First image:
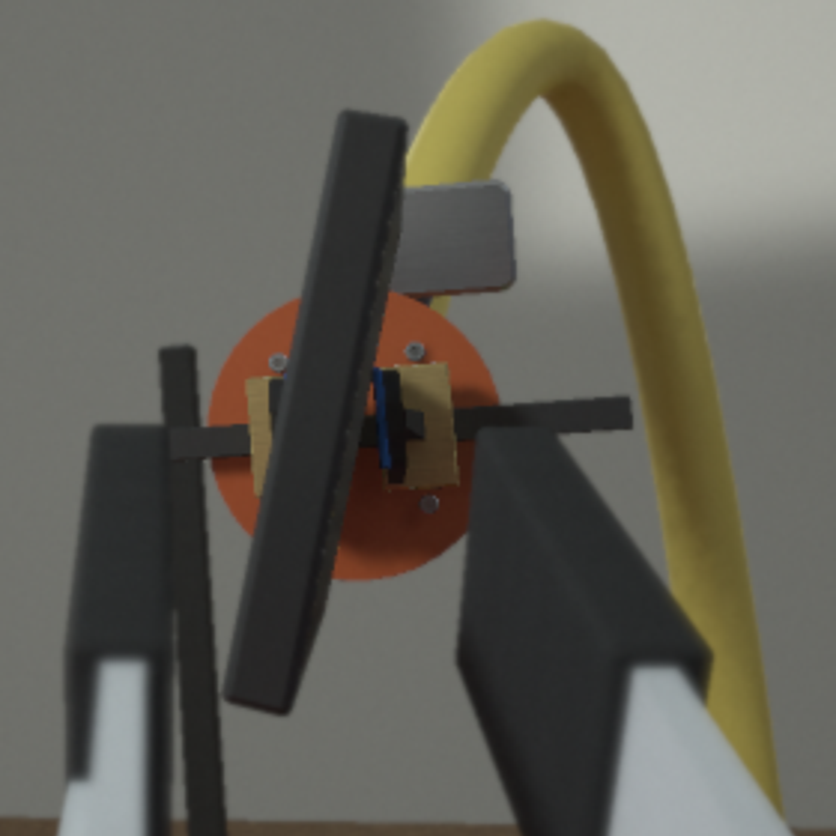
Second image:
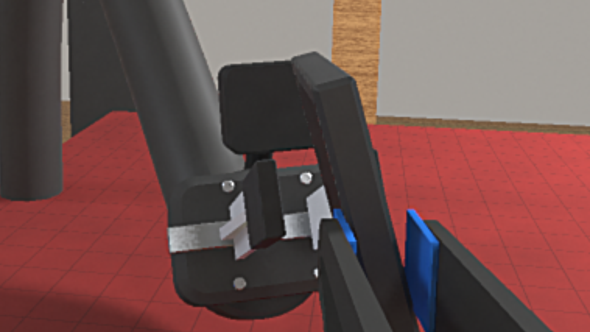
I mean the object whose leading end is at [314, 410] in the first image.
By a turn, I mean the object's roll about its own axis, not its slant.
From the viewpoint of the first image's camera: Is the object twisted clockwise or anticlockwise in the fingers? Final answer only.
clockwise
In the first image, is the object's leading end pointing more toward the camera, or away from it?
toward
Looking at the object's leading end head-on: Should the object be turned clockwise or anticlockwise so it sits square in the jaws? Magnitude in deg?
anticlockwise, 16°
